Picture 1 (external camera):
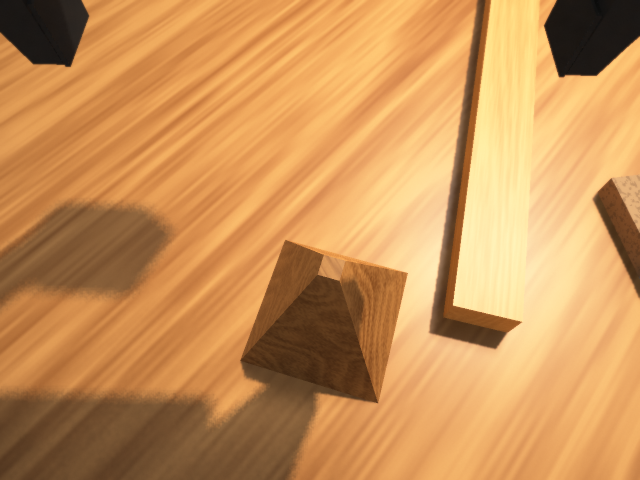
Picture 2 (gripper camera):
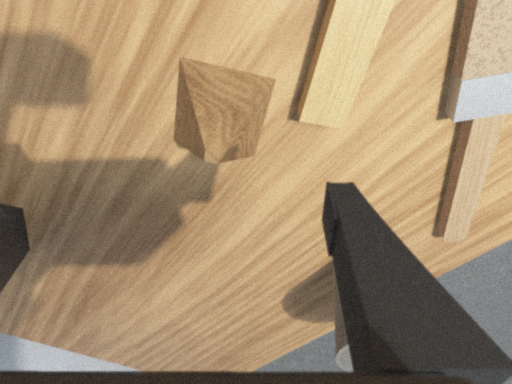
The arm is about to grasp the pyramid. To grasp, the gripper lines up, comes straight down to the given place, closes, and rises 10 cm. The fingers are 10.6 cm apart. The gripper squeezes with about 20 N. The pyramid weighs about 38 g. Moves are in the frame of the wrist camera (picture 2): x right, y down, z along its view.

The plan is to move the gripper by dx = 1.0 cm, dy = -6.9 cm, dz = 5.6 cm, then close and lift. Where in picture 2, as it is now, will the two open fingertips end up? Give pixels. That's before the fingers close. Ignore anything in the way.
[108, 65] and [321, 57]

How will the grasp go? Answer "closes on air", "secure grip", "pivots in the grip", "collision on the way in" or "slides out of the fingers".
closes on air
